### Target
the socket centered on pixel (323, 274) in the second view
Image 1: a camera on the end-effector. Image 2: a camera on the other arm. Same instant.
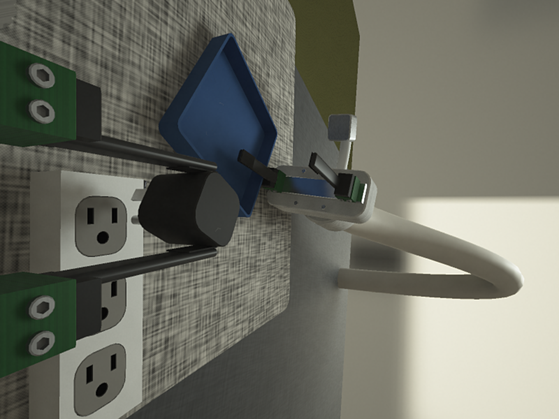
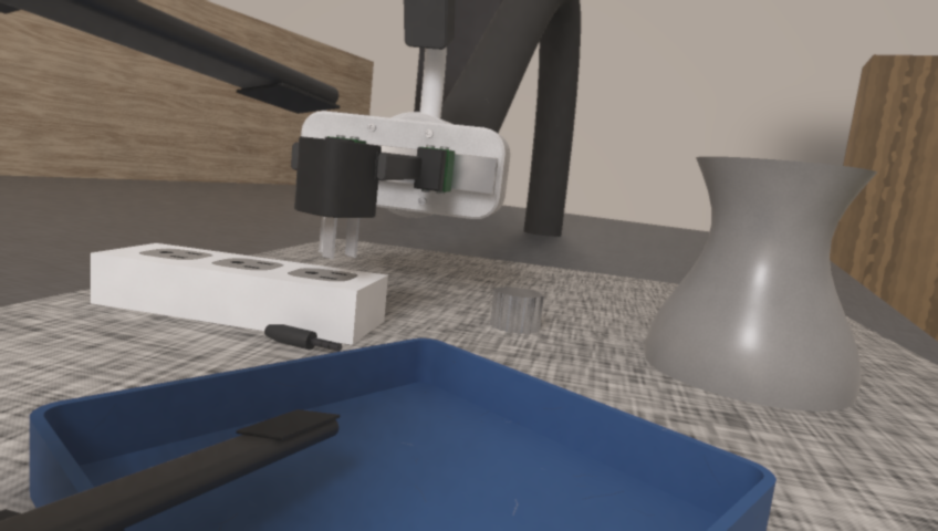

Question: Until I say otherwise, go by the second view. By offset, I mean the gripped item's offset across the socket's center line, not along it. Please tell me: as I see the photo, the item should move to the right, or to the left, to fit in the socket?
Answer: To the left

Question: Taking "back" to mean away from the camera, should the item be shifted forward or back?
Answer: back

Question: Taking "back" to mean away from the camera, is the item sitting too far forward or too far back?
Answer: too far forward

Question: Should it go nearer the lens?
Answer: No
